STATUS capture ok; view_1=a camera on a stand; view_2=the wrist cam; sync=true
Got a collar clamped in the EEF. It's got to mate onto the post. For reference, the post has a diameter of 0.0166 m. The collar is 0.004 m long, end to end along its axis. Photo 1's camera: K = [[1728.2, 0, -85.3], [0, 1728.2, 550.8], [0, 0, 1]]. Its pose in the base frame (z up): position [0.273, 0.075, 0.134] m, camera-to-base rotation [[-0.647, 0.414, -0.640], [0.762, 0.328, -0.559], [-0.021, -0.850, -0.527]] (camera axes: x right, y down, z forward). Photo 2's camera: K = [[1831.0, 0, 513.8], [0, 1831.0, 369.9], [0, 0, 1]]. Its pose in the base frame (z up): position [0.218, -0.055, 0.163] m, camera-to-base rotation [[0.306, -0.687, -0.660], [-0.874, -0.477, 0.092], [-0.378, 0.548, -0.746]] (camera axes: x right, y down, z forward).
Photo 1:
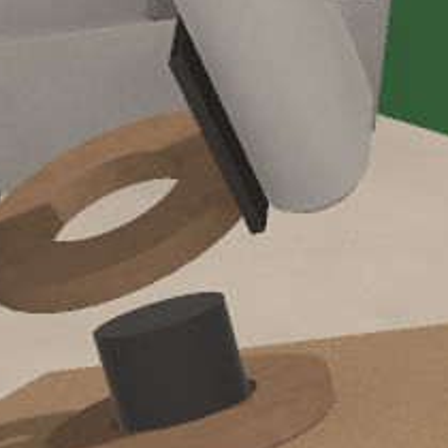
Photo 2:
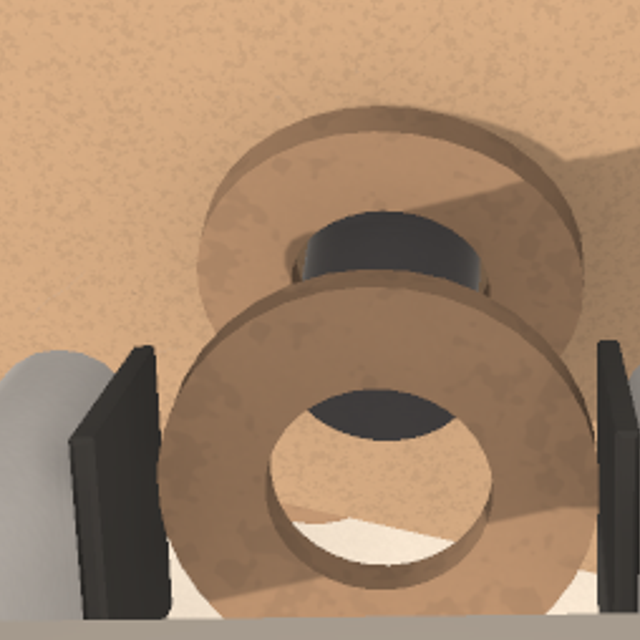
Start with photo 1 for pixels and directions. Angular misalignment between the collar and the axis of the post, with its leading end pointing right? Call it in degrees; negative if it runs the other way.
8
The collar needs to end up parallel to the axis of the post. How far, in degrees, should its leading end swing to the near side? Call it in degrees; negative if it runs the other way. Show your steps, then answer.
If it were straight, the collar would be seen about 82° from end-on
It's seen about 65° from end-on
Its back end leans 82 - 65 = 17° to the near side, so its leading end points to the far side
Answer: 17
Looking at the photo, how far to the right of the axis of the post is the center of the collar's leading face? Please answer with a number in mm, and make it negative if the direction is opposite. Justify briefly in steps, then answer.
Leading end at (121, 223), post at (157, 314)
Gap along the axis ≈ 12.0 mm
Pushed straight on, it lands at (148, 317)
Its miss has a component of 9.6 px left
Scale that way ≈ 8.28 px/mm
Offset = 9.6 / 8.28 = 1.2 mm
Answer: -1.2
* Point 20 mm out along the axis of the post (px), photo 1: (112, 155)
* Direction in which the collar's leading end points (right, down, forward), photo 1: [0.45, 0.73, 0.52]
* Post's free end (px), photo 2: (381, 375)
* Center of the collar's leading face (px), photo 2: (382, 468)
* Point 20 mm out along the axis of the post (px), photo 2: (363, 546)
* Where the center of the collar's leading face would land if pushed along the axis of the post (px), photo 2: (391, 370)
